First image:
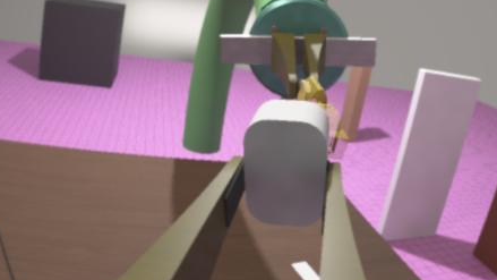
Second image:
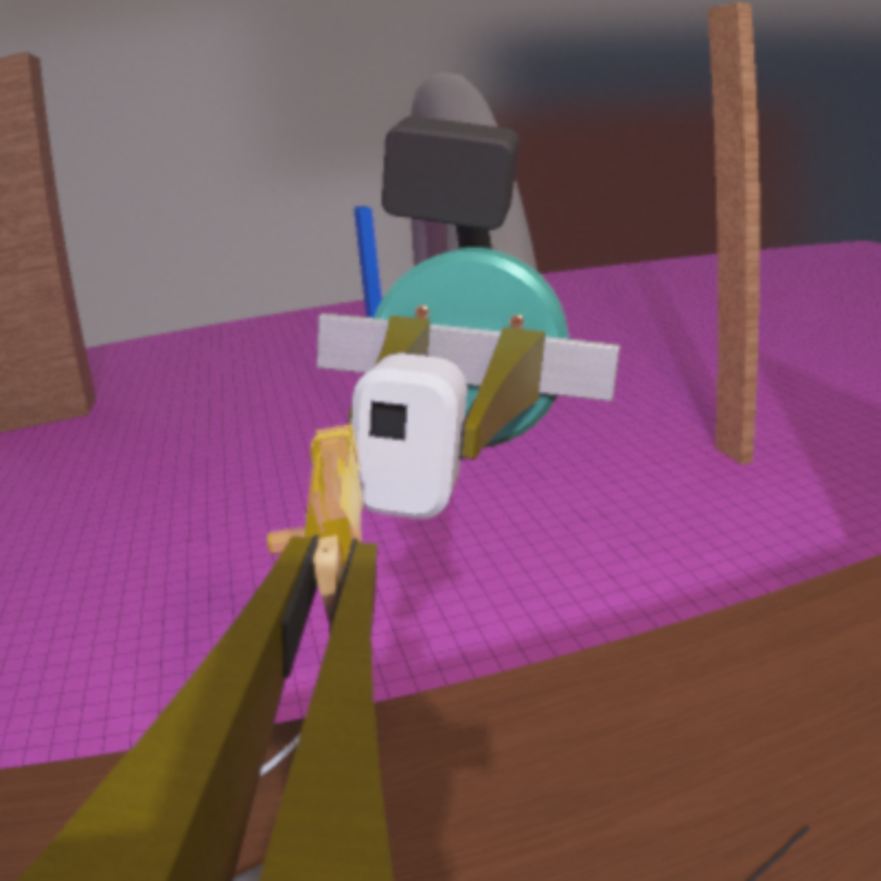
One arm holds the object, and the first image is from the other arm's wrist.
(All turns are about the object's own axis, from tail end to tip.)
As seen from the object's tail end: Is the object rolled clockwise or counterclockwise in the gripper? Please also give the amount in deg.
Counterclockwise, 12.4°
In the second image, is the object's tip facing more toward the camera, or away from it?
Away
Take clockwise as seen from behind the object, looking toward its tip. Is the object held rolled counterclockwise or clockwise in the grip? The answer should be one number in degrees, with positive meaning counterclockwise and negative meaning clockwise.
12.4
